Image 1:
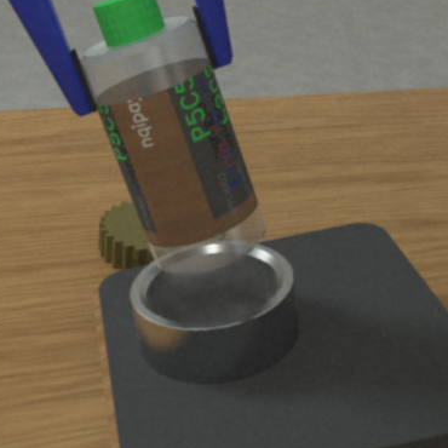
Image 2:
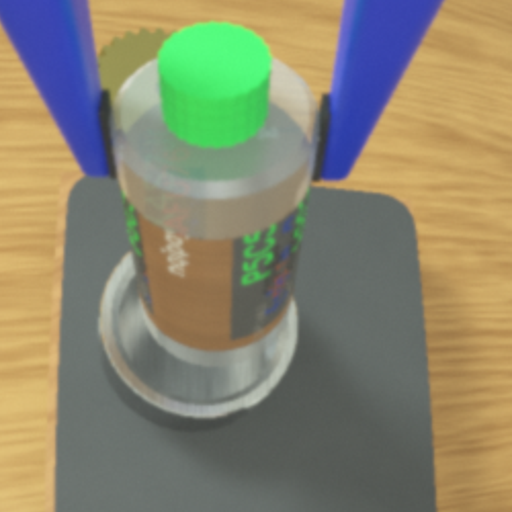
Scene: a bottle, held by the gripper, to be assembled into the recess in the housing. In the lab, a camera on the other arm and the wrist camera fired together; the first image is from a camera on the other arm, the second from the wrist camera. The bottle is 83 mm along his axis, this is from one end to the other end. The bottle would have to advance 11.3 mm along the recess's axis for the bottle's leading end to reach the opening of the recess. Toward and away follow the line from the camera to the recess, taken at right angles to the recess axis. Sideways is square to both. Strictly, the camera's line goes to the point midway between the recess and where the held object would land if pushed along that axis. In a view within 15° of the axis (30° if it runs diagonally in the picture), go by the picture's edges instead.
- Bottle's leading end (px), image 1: [212, 248]
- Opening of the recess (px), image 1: [211, 281]
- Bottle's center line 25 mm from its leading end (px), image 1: [186, 177]
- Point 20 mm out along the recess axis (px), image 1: [202, 226]
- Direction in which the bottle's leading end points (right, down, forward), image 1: [0.32, 0.90, 0.29]
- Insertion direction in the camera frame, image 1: [0.14, 0.90, 0.41]
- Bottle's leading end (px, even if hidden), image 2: [216, 302]
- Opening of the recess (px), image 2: [201, 318]
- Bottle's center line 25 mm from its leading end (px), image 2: [215, 248]
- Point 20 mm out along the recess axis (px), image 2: [213, 290]
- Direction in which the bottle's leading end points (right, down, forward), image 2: [-0.02, 0.32, 0.95]
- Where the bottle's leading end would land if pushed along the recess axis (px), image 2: [209, 317]
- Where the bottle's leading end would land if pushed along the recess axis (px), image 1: [217, 279]
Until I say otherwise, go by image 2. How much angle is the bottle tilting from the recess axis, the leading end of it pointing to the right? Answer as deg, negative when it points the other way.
12
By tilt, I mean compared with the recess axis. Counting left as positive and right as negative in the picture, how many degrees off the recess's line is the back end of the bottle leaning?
12°
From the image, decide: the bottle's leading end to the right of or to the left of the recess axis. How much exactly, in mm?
1.8 mm right
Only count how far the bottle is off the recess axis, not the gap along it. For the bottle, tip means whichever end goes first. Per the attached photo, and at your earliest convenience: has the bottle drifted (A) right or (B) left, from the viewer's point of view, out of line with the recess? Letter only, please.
A
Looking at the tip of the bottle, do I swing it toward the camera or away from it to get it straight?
Away
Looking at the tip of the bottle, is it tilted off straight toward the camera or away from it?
Toward
